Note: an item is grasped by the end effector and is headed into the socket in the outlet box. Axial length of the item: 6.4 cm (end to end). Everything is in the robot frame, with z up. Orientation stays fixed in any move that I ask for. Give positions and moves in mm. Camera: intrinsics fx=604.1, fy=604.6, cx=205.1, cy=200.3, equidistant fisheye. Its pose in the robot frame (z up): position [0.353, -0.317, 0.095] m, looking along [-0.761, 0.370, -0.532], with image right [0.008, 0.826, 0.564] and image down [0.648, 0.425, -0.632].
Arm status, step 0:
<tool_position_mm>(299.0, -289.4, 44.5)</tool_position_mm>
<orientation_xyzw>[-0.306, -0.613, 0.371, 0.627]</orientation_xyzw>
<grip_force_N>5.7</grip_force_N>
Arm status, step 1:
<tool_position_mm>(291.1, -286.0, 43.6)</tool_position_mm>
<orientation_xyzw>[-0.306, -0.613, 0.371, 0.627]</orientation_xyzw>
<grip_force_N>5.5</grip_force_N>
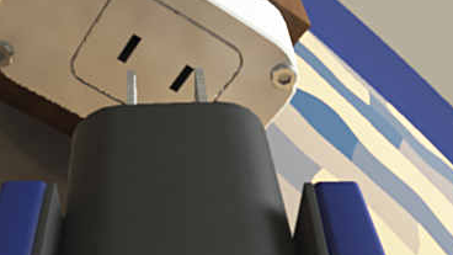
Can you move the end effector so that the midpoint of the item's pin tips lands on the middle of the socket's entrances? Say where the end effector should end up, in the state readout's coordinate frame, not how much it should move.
(281.1, -287.3, 41.2)

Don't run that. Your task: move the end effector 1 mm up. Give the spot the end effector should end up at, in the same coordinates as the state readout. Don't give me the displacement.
(291.1, -286.0, 44.6)
